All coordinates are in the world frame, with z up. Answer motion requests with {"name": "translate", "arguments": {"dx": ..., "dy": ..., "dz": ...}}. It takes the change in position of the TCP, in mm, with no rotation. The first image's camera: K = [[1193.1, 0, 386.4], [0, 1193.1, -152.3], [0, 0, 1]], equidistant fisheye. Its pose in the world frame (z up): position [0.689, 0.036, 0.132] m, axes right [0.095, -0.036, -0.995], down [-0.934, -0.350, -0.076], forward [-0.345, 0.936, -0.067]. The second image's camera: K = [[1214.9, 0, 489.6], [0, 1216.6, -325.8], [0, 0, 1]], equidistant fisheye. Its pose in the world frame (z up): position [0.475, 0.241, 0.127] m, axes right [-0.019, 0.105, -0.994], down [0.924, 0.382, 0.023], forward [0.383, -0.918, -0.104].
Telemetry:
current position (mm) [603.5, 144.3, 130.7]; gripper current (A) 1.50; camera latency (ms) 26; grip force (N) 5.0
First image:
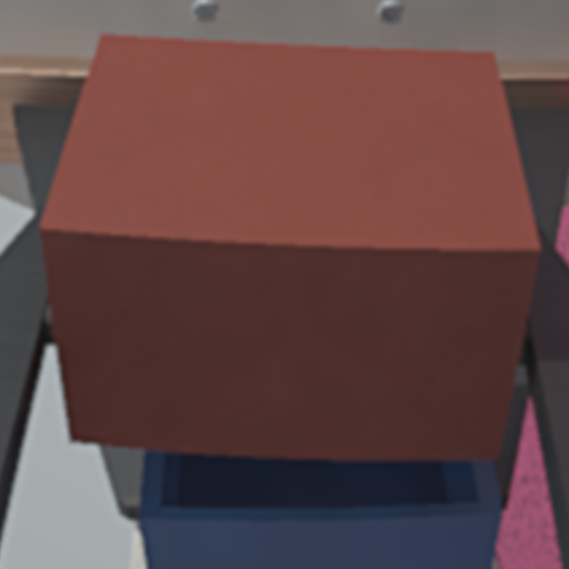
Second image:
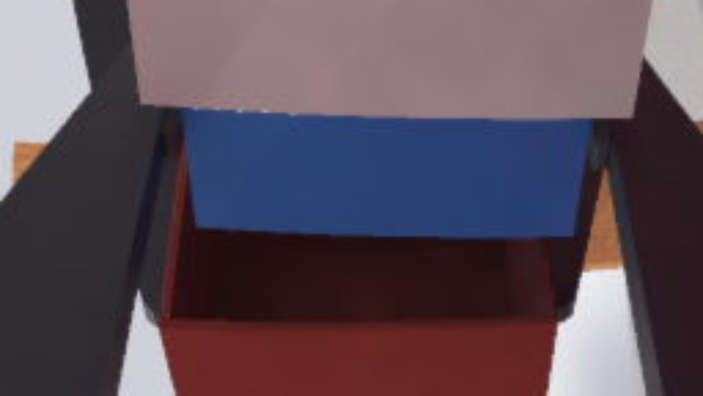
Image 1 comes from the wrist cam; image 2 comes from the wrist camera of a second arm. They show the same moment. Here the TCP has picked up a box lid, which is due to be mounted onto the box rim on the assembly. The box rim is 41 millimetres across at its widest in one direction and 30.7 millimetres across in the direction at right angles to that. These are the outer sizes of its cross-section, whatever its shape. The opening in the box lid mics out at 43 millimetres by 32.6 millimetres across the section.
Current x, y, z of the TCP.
[603.5, 144.3, 130.7]
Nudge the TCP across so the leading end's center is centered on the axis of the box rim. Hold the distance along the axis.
{"name": "translate", "arguments": {"dx": 0.2, "dy": -1.7, "dz": -3.6}}
